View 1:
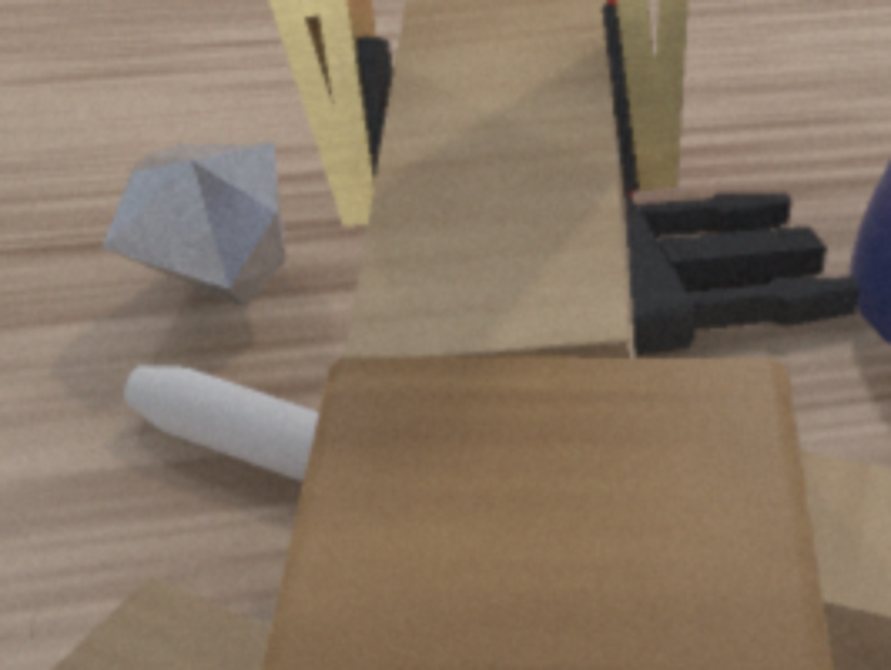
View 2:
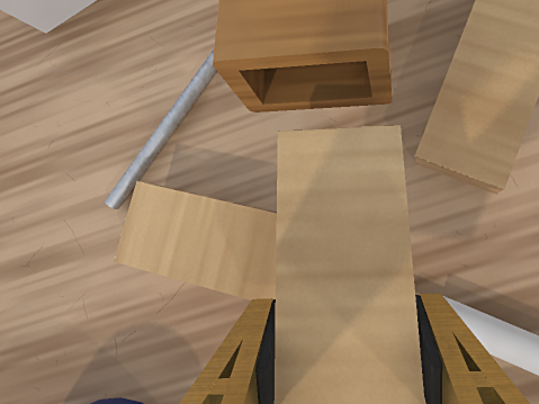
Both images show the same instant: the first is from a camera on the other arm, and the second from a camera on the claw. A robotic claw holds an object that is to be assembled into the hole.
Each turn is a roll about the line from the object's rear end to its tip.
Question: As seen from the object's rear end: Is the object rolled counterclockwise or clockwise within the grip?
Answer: counterclockwise
